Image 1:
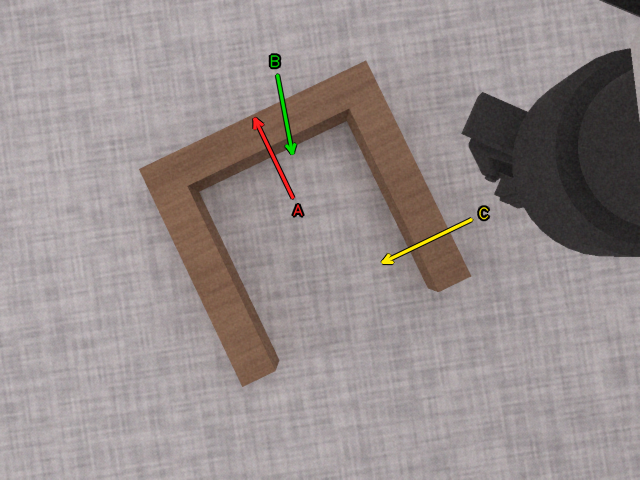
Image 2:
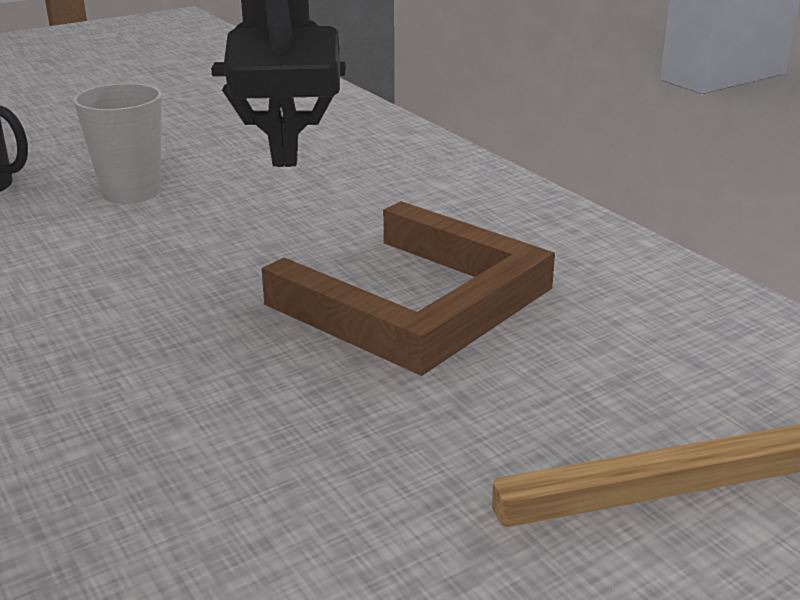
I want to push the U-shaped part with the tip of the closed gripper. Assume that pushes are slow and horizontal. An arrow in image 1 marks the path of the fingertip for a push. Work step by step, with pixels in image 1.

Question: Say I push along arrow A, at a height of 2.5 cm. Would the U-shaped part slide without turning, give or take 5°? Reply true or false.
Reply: Center of mass: (293, 200)
Path: (292, 197) to (255, 119)
The line of the push goes through the center of mass.
That leaves almost no lever to turn it.
Answer: true
